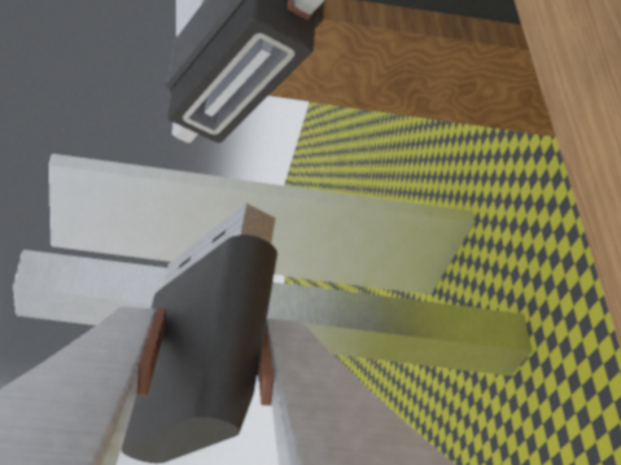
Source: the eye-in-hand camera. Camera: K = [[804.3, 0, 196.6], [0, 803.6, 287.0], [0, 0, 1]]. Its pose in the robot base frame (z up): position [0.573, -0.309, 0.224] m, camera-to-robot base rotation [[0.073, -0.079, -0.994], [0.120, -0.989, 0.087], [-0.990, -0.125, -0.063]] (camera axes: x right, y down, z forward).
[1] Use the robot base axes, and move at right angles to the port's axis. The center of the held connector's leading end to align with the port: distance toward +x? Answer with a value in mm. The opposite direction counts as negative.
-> 1.9
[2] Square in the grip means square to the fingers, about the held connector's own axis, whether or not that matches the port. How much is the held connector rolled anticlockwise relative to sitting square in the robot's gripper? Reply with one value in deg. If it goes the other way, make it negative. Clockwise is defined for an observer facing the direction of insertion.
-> -29
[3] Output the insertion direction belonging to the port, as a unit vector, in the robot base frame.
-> [-0.40, 0.92, -0.04]
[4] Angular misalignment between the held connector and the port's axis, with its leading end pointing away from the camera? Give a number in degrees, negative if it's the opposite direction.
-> 1
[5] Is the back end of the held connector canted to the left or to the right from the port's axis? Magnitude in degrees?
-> 4° left
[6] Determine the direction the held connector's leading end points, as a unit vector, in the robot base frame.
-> [-0.41, 0.91, -0.11]
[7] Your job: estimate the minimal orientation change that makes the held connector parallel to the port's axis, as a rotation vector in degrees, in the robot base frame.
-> [4, 2, -1]
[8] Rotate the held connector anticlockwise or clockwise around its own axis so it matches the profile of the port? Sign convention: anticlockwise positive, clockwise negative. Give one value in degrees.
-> 1
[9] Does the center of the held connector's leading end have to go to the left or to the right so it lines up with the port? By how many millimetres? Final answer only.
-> 0.8 mm left
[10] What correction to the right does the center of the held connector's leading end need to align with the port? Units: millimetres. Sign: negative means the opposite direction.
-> -0.8
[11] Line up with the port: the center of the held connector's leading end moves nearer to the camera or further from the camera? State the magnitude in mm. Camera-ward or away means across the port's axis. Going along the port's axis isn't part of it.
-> 2.1 mm nearer
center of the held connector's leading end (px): [218, 241]
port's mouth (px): [235, 87]
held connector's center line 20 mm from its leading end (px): [198, 337]
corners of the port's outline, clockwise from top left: [259, 37], [289, 53], [214, 131], [187, 118]
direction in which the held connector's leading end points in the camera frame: [0.19, -0.85, 0.49]
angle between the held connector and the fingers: 46°
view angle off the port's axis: 47°
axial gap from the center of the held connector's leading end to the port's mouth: 35.5 mm
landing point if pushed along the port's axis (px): [238, 95]
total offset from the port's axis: 2.2 mm
